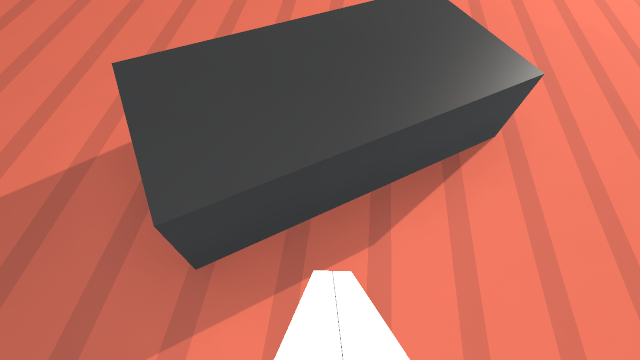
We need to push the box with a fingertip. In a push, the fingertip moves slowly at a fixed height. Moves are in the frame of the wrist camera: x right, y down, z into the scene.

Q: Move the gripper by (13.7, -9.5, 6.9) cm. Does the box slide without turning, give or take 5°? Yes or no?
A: Yes
